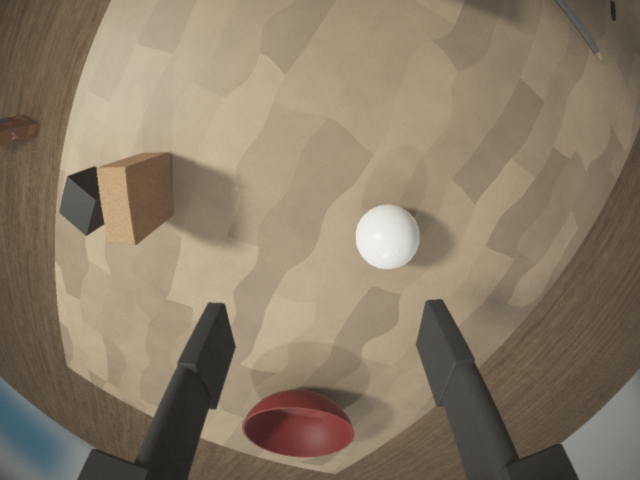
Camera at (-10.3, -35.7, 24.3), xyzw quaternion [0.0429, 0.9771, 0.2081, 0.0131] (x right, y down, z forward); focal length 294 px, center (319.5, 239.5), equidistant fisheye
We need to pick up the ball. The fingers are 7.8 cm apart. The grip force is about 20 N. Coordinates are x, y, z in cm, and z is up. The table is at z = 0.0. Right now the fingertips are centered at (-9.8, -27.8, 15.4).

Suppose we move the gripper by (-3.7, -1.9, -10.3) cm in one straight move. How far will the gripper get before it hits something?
All the way

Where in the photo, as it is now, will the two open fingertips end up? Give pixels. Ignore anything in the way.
(318, 201) and (428, 201)

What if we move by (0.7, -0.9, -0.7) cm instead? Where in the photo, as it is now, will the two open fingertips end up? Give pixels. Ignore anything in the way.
(215, 300) and (402, 299)

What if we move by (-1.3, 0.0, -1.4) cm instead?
(266, 305) and (438, 300)

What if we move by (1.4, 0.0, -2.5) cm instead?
(217, 294) and (377, 293)

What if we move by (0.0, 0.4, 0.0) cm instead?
(233, 332) and (419, 330)
